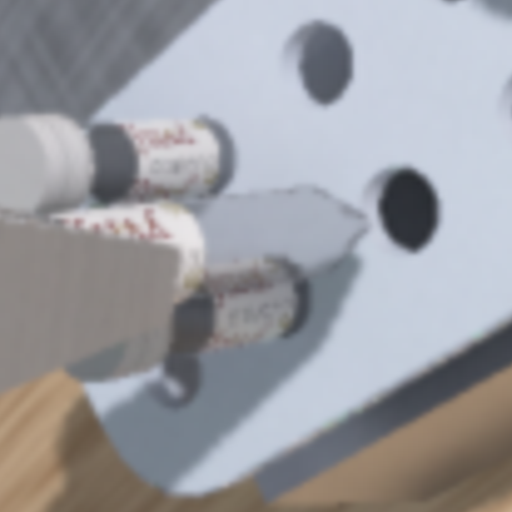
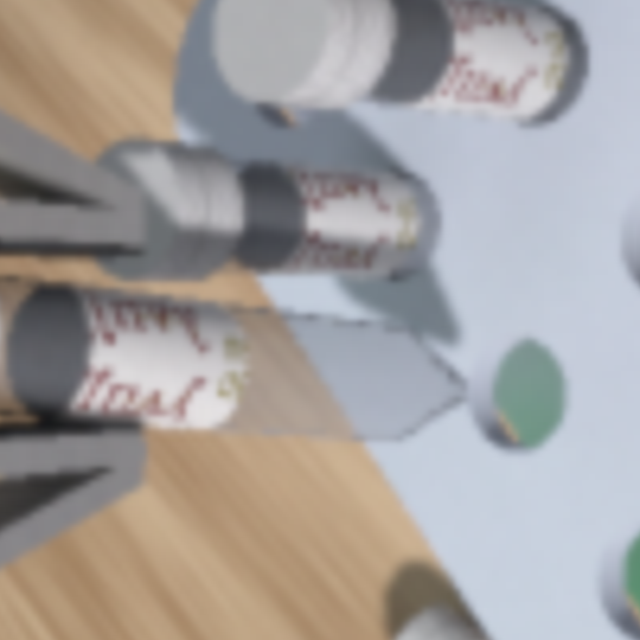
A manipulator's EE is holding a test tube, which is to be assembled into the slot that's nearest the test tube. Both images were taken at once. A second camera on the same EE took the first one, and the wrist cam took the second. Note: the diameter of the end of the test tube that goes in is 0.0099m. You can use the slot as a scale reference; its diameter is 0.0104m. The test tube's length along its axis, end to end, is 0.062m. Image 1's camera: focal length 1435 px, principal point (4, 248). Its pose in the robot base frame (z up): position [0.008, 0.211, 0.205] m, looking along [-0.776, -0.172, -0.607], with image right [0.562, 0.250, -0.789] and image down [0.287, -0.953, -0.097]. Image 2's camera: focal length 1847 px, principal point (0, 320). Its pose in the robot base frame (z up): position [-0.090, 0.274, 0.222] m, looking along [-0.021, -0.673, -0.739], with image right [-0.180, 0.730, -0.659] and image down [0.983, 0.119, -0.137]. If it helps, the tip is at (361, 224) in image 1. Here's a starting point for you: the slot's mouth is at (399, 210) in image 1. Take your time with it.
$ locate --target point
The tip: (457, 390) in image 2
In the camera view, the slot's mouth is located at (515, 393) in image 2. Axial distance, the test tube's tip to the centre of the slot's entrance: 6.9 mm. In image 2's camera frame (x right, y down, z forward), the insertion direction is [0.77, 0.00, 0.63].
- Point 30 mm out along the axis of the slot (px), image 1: (239, 229)

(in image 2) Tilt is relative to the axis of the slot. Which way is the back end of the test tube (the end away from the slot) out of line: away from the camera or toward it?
Away from the camera

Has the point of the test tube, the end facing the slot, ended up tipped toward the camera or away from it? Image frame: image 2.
Toward the camera
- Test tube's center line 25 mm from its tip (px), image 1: (206, 246)
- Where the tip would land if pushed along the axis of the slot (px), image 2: (504, 388)

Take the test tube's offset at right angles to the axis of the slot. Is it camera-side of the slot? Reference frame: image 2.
No.

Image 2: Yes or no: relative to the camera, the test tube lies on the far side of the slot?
Yes
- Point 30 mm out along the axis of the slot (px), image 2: (287, 401)

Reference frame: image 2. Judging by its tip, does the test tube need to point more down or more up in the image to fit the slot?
up

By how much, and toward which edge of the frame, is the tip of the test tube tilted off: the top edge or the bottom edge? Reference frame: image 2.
5° toward the bottom edge
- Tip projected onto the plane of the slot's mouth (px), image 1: (395, 220)
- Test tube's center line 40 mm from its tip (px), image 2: (107, 355)

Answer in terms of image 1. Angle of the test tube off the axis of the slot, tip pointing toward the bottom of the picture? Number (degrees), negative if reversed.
-1
